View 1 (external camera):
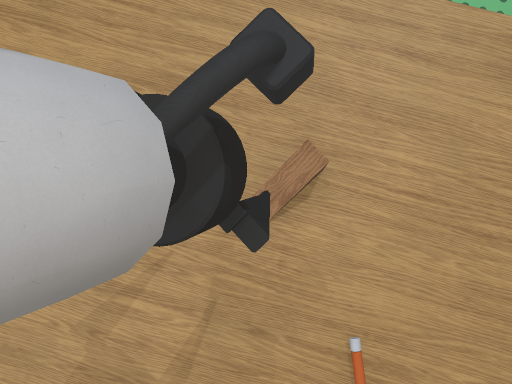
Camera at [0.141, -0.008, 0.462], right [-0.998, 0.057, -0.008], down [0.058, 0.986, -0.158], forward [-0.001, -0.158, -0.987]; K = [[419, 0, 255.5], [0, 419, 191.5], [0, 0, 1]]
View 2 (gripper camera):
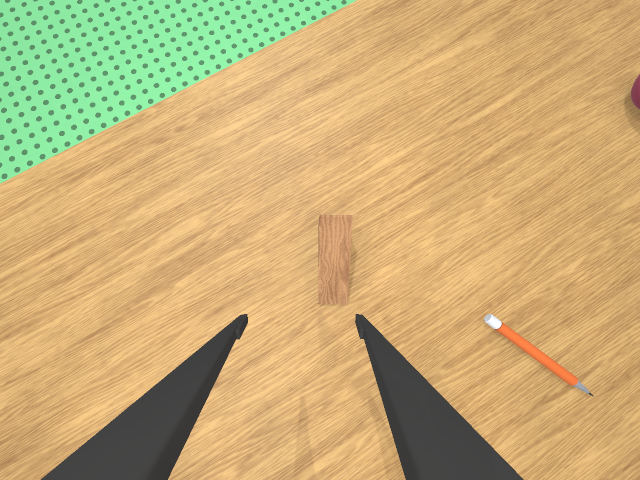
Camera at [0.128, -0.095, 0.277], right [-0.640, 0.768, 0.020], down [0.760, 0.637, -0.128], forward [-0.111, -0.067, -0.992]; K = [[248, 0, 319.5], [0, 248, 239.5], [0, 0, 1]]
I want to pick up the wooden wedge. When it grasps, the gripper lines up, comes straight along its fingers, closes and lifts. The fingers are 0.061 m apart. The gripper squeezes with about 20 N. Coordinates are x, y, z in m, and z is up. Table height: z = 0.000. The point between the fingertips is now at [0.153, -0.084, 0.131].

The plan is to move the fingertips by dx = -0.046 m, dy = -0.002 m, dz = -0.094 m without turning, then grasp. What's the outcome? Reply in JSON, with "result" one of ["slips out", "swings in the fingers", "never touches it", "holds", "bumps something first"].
{"result": "never touches it"}

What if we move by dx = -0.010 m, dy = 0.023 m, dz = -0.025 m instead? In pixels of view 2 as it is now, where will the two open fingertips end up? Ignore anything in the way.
[294, 322] and [385, 322]

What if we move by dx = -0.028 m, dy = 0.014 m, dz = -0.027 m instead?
[301, 291] and [390, 291]

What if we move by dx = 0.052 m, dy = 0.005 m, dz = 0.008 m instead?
[183, 407] and [303, 406]

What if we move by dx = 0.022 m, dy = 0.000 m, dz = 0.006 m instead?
[217, 353] and [331, 352]

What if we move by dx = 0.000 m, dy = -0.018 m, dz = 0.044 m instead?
[184, 309] and [338, 309]

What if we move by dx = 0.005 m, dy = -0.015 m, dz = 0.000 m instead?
[223, 308] and [330, 308]

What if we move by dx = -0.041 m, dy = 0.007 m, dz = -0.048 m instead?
[306, 270] and [385, 271]

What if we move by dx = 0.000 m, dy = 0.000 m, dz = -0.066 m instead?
[269, 303] and [342, 303]
